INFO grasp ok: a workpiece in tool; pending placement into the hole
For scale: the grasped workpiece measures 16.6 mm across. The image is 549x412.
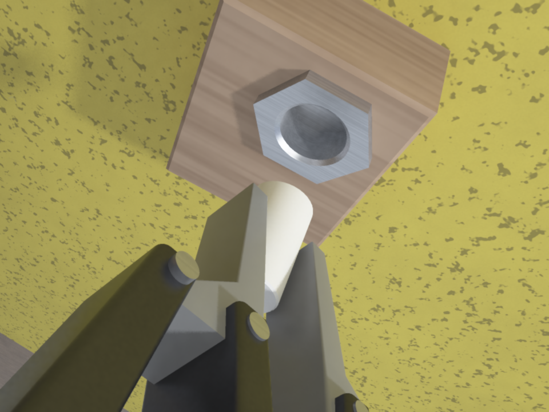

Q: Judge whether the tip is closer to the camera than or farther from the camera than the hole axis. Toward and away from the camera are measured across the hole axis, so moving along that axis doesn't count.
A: Farther
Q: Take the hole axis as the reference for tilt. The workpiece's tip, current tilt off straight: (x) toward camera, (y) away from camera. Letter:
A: y
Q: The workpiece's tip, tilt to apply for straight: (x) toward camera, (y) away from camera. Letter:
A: x
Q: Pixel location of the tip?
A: (282, 205)
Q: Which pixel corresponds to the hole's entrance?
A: (311, 136)
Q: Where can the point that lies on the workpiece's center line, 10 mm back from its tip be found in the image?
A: (269, 232)
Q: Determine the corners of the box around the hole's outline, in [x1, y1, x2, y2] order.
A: [278, 107, 345, 162]
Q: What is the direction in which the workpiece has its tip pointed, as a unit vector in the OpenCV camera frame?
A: [0.32, -0.68, 0.66]
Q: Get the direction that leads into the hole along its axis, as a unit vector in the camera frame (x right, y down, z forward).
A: [0.32, -0.71, 0.63]
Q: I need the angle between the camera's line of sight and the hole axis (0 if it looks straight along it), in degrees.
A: 42.4°
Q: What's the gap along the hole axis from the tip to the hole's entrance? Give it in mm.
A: 27 mm
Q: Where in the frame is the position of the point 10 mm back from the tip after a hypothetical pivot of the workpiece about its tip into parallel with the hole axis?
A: (269, 233)
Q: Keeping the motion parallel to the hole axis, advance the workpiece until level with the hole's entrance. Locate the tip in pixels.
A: (311, 140)
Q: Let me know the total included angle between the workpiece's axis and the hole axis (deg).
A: 2.3°
